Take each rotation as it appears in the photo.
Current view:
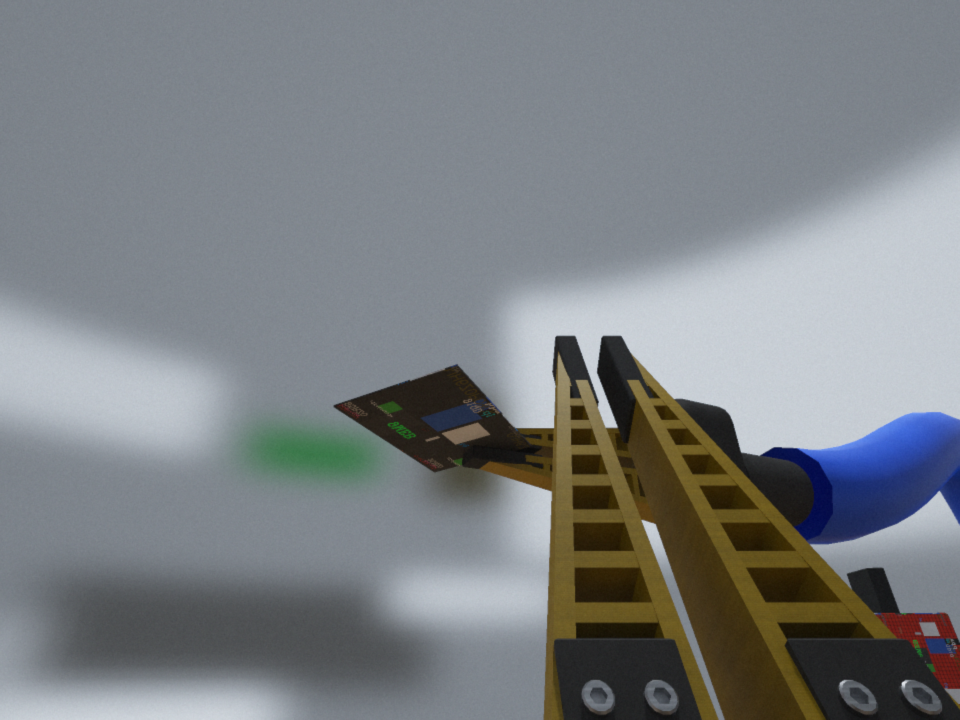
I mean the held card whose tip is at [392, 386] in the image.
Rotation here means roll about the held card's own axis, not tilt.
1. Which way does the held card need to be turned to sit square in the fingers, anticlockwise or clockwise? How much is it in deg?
clockwise, 7°
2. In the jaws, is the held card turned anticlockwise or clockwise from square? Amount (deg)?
anticlockwise, 7°
